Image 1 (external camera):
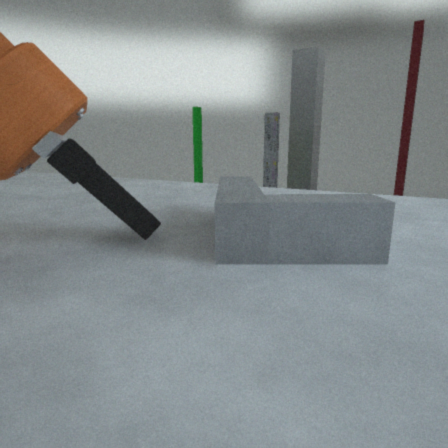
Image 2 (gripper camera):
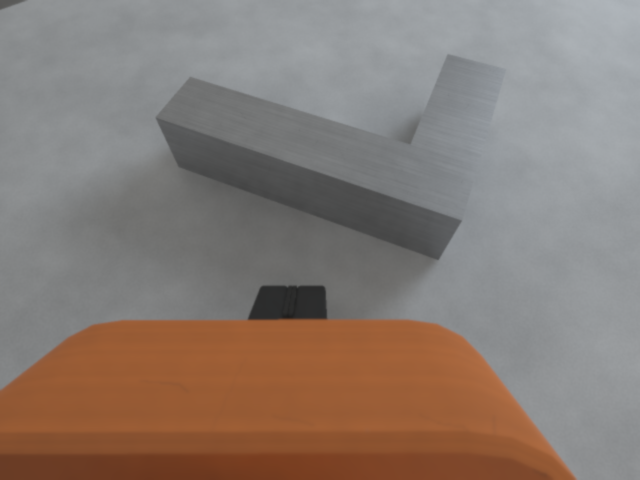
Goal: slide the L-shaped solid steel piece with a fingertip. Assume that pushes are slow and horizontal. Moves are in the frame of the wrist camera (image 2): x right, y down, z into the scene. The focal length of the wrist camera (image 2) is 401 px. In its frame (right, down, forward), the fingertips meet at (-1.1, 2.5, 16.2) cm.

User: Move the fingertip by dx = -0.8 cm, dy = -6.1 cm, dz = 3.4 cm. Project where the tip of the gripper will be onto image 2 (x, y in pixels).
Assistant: (281, 166)

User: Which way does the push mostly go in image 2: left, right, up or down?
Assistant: up

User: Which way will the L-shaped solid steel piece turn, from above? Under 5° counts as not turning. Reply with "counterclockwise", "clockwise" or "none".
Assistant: clockwise

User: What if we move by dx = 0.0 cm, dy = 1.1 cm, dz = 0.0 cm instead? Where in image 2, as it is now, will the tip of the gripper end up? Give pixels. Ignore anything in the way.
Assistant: (292, 329)

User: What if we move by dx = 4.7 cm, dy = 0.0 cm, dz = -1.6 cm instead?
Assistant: (419, 309)
